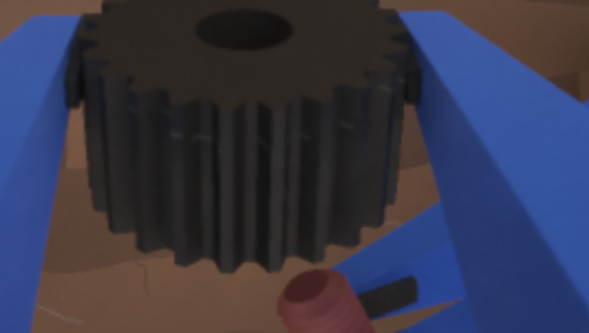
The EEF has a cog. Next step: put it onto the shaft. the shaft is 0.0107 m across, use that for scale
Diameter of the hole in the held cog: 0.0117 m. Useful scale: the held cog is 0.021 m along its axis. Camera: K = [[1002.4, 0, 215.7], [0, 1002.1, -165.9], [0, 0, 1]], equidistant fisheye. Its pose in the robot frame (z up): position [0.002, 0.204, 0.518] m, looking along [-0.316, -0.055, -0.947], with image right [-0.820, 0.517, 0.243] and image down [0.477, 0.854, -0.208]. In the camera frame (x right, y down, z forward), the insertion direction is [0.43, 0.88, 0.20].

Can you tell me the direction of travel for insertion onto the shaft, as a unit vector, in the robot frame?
[0.00, 0.96, -0.27]
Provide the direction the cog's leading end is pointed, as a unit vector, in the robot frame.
[0.38, 0.82, -0.43]
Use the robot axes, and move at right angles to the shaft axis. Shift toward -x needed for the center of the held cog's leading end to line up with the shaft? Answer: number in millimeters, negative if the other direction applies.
+0.1
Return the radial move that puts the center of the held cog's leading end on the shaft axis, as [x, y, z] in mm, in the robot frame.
[-0.1, 0.1, 0.2]
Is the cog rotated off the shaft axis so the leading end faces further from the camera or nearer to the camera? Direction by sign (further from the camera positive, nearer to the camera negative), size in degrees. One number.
+7.5
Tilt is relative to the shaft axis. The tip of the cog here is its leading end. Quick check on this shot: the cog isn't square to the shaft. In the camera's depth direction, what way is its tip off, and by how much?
Away from the camera, 7.5°
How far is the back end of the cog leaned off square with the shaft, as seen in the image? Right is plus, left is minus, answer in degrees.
24.2°
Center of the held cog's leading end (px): (243, 178)
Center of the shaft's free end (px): (306, 286)
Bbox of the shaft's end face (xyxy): [283, 269, 328, 303]
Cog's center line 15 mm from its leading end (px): (243, 76)
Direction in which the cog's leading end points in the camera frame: [0.01, 0.97, 0.24]
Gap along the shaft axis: 20.0 mm
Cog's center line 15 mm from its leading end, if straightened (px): (191, 86)
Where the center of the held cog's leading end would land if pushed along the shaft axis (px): (304, 285)
